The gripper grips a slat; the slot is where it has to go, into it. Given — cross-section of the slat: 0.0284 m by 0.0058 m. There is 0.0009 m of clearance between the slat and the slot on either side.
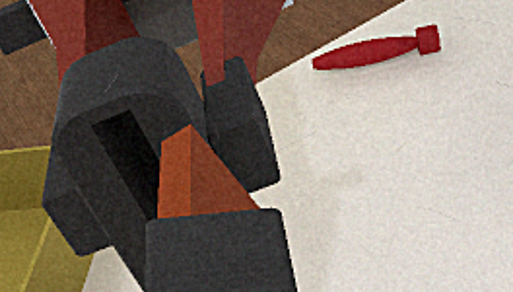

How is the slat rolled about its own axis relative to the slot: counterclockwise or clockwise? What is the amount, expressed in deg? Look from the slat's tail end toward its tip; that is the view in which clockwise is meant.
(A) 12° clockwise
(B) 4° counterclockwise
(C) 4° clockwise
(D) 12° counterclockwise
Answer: D

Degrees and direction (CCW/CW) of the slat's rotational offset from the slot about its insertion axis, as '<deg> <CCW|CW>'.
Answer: 12 CCW

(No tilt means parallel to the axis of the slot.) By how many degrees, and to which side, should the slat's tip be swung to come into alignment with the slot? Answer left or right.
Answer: 3 degrees, left

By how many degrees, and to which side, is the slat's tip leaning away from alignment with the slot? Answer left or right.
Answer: 3 degrees, right

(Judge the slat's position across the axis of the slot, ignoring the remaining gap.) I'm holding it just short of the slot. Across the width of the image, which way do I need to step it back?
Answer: To the left.

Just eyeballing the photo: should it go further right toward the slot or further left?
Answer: It should go further left.

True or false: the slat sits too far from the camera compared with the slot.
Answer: False

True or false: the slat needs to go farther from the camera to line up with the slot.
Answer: True

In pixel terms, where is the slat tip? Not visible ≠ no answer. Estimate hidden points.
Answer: (226, 191)

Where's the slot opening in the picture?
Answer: (148, 183)

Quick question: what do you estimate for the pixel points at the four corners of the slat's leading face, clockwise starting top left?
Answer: (161, 141), (190, 123), (285, 237), (257, 252)

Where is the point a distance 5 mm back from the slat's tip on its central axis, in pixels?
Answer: (227, 209)

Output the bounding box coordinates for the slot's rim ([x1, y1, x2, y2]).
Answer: [90, 109, 201, 248]

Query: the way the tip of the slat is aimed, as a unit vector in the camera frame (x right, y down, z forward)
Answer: [-0.04, -0.59, 0.81]

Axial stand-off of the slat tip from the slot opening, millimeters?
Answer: 10 mm

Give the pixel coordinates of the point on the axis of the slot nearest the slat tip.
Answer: (148, 216)

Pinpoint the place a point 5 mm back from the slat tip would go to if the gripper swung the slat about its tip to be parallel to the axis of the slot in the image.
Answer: (228, 209)

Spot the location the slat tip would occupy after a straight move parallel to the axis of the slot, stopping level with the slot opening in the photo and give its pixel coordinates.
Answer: (221, 159)
